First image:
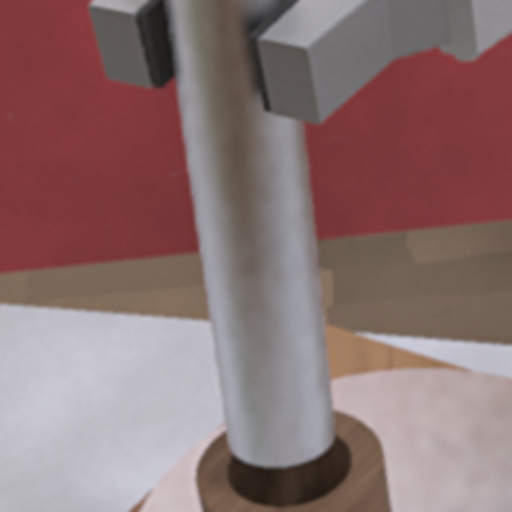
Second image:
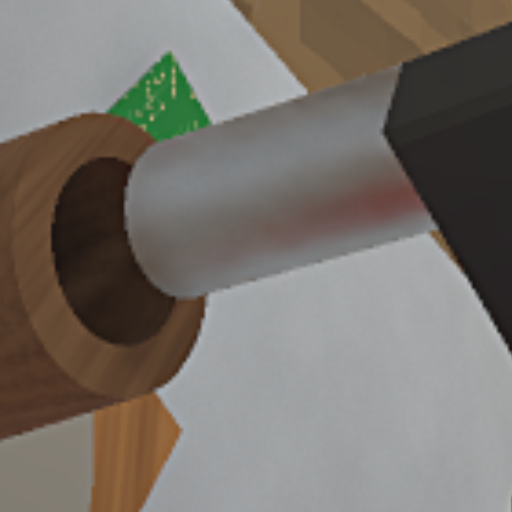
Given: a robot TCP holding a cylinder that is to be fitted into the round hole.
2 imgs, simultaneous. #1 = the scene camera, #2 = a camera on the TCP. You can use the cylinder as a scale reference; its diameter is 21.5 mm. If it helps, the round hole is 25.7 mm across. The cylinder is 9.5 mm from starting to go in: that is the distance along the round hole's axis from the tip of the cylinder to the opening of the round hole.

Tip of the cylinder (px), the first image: (281, 434)
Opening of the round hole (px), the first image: (289, 465)
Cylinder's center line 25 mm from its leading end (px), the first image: (268, 329)
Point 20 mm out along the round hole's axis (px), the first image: (275, 388)
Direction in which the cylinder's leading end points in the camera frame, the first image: [0.04, 0.80, 0.60]
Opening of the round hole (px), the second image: (120, 248)
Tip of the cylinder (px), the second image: (182, 217)
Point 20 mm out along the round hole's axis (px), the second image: (248, 205)
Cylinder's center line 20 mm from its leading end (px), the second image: (307, 179)
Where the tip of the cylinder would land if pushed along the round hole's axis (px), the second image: (122, 237)
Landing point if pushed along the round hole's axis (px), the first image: (288, 471)
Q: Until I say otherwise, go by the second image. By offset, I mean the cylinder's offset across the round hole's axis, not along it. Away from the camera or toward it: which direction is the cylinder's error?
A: Away from the camera.
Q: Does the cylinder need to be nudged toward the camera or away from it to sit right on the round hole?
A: Toward it
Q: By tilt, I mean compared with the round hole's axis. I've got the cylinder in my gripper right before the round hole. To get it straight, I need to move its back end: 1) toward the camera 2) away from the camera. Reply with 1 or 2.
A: 2
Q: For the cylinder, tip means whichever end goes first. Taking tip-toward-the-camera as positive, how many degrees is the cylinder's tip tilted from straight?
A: -3.6 degrees
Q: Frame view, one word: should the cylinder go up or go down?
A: down
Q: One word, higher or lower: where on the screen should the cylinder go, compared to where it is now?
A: lower
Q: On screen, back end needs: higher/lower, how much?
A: Higher, 1.9°
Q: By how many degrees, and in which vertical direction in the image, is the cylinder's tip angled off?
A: 1.9° up
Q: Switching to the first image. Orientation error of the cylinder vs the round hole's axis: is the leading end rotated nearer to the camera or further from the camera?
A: Nearer
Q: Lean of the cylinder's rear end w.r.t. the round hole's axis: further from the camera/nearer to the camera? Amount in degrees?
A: Further, 3.1°
